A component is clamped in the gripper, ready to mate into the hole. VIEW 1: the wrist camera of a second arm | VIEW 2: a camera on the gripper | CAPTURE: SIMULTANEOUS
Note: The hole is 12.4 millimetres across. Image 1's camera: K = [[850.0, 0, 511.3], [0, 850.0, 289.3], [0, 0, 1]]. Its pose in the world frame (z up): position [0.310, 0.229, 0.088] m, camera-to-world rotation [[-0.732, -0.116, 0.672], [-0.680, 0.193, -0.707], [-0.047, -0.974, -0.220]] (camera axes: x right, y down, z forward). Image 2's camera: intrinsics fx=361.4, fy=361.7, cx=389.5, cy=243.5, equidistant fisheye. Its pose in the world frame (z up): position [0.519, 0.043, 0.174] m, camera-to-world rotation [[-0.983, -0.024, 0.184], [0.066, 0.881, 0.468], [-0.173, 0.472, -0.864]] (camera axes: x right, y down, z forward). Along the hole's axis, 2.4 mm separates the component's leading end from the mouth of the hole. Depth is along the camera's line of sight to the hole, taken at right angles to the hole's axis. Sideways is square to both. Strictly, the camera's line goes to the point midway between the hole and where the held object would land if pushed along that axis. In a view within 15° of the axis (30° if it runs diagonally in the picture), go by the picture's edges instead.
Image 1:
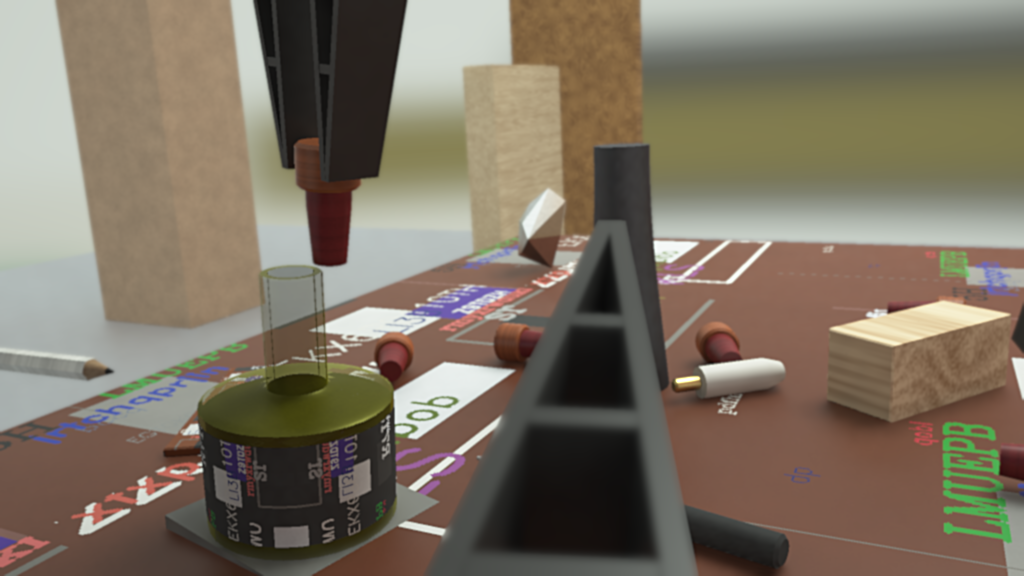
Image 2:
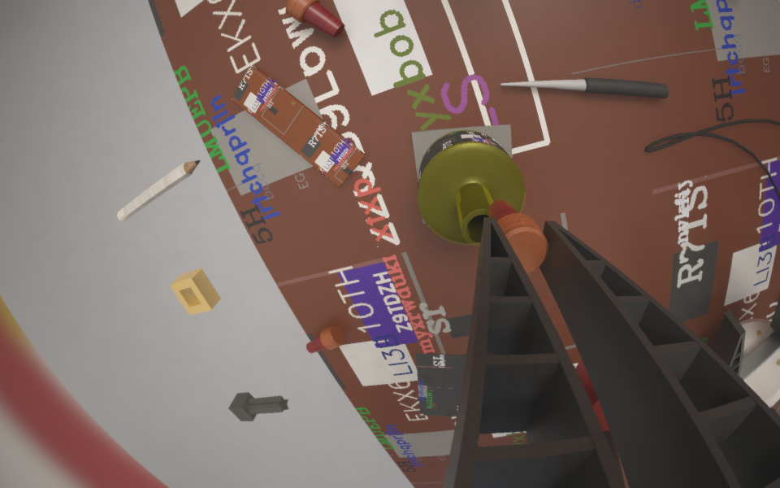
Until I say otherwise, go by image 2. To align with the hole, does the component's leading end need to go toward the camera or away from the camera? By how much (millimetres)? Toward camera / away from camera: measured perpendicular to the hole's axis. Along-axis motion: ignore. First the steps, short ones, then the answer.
Image 2: leading end at (499, 211), hole at (482, 229)
Image 1: leading end at (330, 262), hole at (290, 271)
Let g be the gap along the axis, d the offset away from image 2's camera, and s the offset to the right in image 2
s ≈ 8.9 mm
In image 2 it looks -4.4 mm out along the axis: 0.45 g + 0.89 d - 0.06 s = -4.4
In image 1 it looks 2.1 mm out along the axis: 0.97 g - 0.19 d - 0.14 s = 2.1
Solving: g = 2.4 mm, d = -5.5 mm
Answer: 5.5 mm away
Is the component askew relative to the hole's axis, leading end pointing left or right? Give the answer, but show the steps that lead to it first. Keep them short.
Leading end at (499, 211)
30 mm back along its center line: (520, 249)
If it were straight, that would be at (516, 249)
The difference has a component of 4.4 px right
At about 3.18 px/mm, that's 4.4 / 3.18 = 1.4 mm
Its rear end leans asin(1.4 / 30) = 3° that way, so its leading end points left
Answer: left
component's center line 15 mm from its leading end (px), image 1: (329, 208)
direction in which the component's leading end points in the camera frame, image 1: [-0.05, 0.95, 0.30]
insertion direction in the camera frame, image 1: [-0.01, 0.96, 0.27]
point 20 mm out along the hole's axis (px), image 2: (489, 253)
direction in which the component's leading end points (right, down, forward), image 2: [0.05, -0.47, 0.88]
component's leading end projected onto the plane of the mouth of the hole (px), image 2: (498, 209)
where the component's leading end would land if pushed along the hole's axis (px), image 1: (330, 270)
